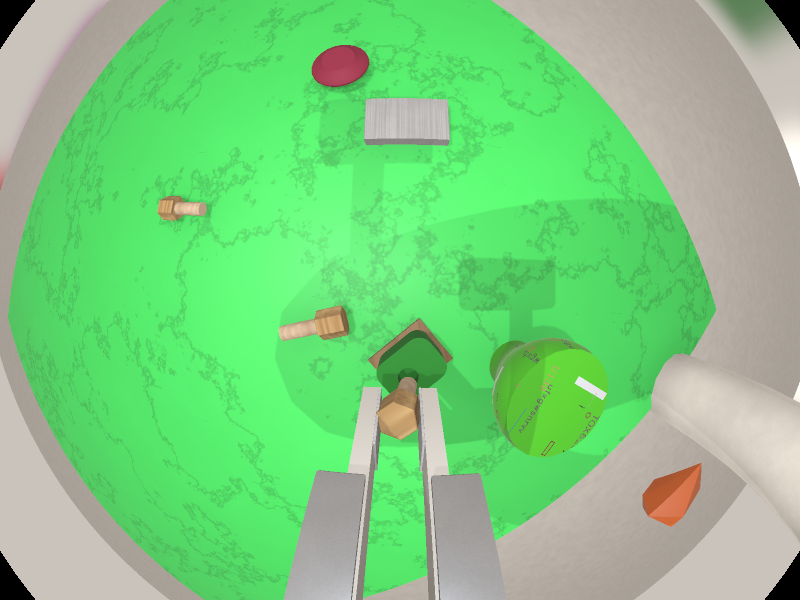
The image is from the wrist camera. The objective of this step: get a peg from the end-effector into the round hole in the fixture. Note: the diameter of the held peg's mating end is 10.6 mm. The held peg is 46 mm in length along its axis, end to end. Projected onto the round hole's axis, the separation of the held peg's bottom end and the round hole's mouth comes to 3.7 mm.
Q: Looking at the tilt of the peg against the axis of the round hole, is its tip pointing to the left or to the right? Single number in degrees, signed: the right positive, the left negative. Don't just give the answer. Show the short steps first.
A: Tip at [408, 385]
30 mm back along its center line: [401, 406]
If it were straight, that would be at [409, 406]
The difference has a component of 7.7 px to the left
At about 1.99 px/mm, that's 7.7 / 1.99 = 3.9 mm
Its tail end leans asin(3.9 / 30) = 7° that way, so its tip points to the right
So: 7
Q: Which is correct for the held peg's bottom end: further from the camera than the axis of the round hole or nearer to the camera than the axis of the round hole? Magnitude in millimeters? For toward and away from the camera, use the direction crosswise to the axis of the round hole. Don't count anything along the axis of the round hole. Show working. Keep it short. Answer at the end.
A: Tip at [408, 385], round hole at [408, 377]
Gap along the axis ≈ 3.7 mm
Pushed straight in, it lands at [408, 382]
Its miss has a component of 5.2 px further from the camera
Scale that way ≈ 1.52 px/mm
Offset = 5.2 / 1.52 = 3.4 mm
So: 3.4 mm further
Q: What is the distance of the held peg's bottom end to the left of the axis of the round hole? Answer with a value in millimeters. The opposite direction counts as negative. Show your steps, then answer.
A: Tip at [408, 385], round hole at [408, 377]
Gap along the axis ≈ 3.7 mm
Pushed straight in, it lands at [408, 382]
Its miss has a component of 0.4 px to the left
Scale that way ≈ 1.65 px/mm
Offset = 0.4 / 1.65 = 0.2 mm
So: 0.2
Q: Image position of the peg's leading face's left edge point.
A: [399, 385]
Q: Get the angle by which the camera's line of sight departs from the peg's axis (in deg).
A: 23
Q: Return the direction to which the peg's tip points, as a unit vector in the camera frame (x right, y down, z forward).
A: [0.14, -0.09, 0.99]
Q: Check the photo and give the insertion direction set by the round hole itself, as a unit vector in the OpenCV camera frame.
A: [0.01, -0.09, 1.00]
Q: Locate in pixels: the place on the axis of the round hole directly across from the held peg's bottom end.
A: [408, 379]
